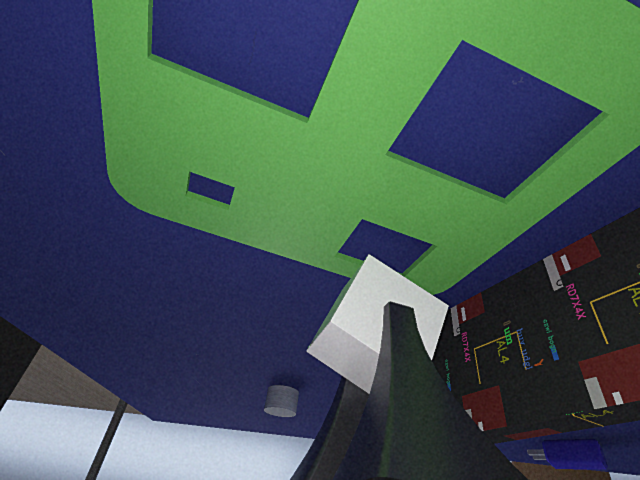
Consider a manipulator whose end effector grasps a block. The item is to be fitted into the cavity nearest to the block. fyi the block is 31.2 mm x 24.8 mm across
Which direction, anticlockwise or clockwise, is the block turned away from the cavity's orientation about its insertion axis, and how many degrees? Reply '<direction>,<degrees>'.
anticlockwise,3
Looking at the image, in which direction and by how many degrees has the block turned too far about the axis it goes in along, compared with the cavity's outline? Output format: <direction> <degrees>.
counterclockwise 3
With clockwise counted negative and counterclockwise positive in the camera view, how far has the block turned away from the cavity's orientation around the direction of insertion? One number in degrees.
+3°
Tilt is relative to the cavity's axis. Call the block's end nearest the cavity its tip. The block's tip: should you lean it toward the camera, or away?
toward
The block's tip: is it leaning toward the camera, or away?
away
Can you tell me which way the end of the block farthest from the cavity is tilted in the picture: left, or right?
Left
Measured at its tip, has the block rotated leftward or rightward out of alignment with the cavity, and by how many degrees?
Rightward, 19°
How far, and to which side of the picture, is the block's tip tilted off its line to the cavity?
19° to the right
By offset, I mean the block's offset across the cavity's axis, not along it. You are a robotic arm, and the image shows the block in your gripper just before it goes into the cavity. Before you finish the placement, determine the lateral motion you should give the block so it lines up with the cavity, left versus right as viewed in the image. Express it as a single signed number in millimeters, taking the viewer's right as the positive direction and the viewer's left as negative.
-2.8 mm
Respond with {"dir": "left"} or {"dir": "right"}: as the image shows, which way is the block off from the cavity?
{"dir": "right"}
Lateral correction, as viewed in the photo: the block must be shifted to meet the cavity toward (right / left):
Left
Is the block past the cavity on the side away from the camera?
No
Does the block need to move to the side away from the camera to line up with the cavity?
Yes
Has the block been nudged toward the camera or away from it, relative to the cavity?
Toward it
